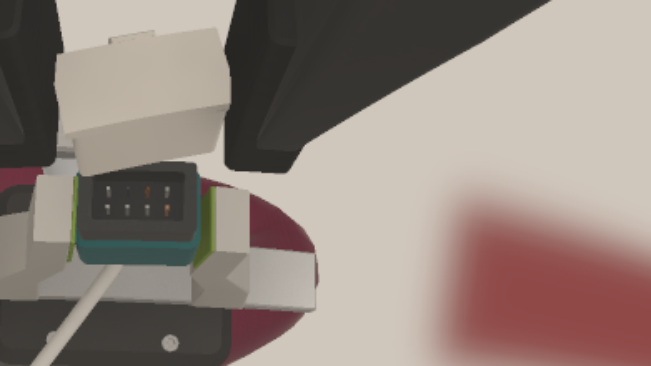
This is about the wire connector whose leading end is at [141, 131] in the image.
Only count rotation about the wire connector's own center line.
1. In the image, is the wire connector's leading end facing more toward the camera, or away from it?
Away
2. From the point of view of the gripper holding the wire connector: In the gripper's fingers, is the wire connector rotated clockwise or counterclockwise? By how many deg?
14 degrees counterclockwise
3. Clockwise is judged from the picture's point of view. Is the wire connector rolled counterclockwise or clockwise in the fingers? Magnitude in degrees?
14 degrees counterclockwise
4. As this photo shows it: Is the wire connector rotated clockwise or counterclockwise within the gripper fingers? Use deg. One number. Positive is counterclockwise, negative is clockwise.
14
